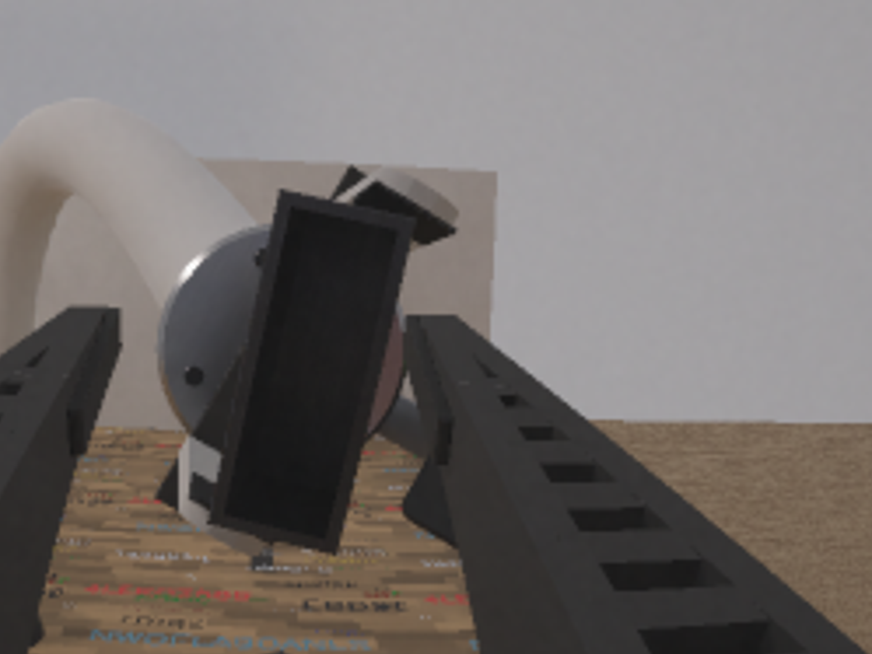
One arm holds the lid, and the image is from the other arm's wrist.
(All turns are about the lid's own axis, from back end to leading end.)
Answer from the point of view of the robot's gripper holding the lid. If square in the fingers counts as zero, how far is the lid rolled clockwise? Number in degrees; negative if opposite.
17.4
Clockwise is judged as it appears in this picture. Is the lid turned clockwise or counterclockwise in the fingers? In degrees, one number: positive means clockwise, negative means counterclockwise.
-17.4
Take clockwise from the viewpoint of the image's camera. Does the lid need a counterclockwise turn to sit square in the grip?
No
